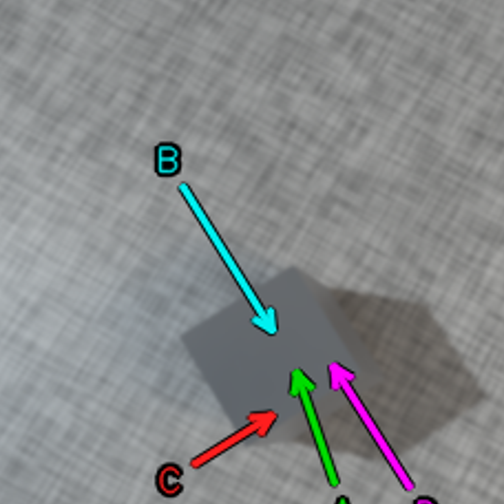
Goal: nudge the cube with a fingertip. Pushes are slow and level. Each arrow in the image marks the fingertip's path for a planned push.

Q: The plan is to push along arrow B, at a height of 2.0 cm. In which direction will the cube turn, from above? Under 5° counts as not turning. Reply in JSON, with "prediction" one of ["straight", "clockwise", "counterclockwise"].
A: {"prediction": "straight"}
